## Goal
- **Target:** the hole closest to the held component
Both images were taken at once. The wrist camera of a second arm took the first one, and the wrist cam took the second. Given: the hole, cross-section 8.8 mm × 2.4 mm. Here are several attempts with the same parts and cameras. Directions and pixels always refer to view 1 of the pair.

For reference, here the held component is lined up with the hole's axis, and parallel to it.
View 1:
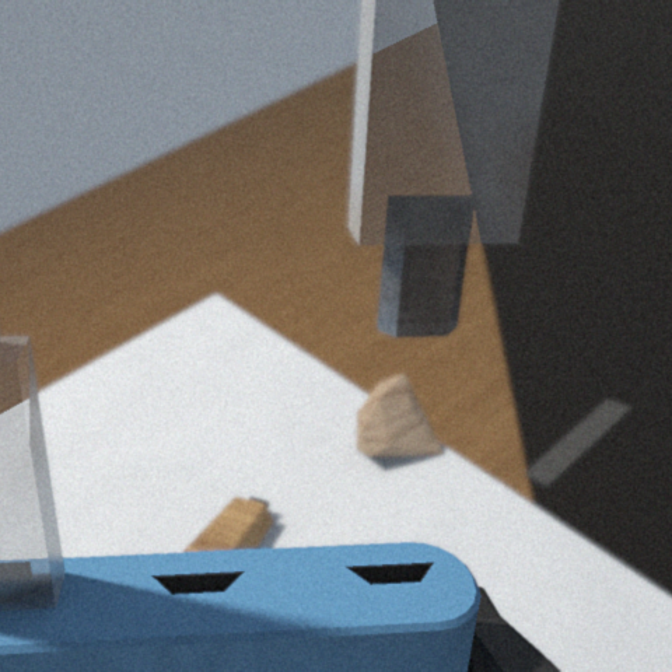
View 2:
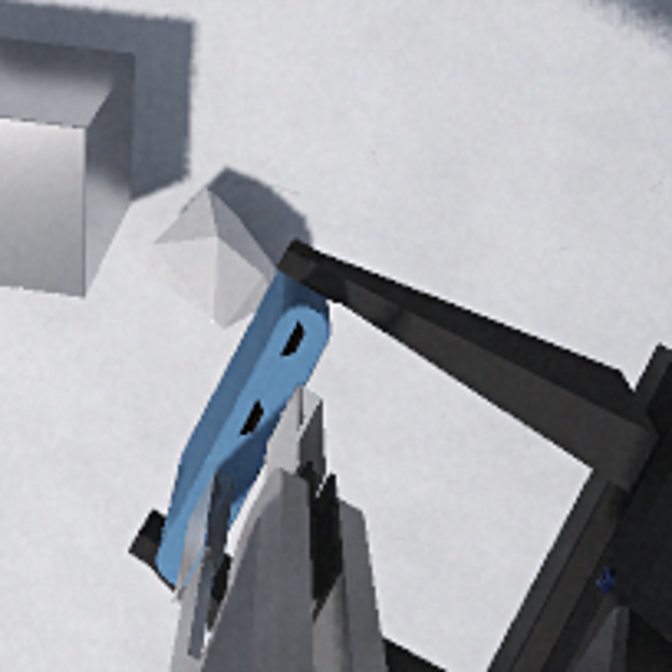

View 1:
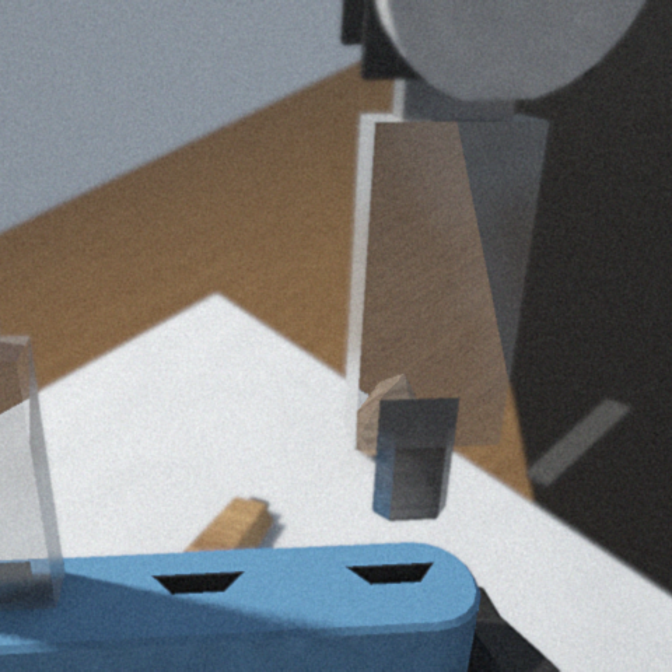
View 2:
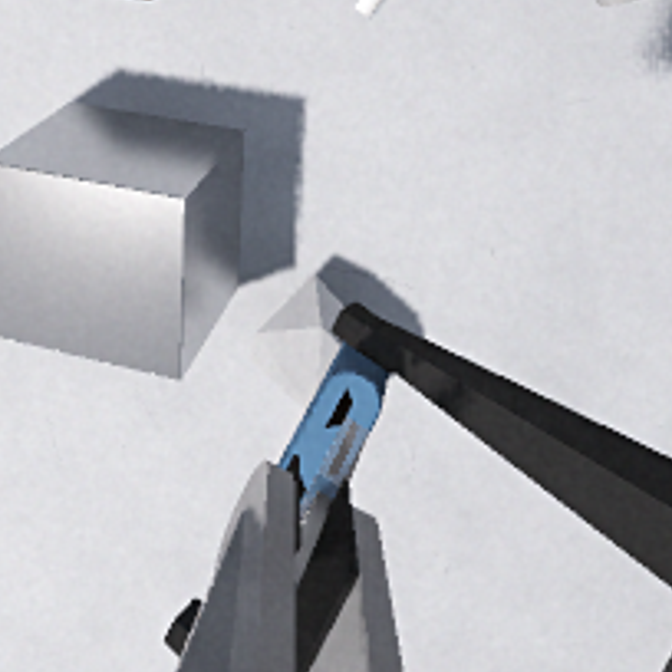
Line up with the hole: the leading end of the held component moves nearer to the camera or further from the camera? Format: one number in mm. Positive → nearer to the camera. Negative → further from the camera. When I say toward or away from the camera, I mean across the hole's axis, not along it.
-2.7
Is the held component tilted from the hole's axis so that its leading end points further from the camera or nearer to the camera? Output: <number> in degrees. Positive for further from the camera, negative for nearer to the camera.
-3
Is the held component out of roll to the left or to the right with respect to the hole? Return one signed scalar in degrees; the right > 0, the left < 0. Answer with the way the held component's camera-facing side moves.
1
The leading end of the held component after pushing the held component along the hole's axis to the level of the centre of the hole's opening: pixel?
(401, 595)
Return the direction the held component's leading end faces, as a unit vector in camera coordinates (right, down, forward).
[-0.01, 0.92, 0.39]
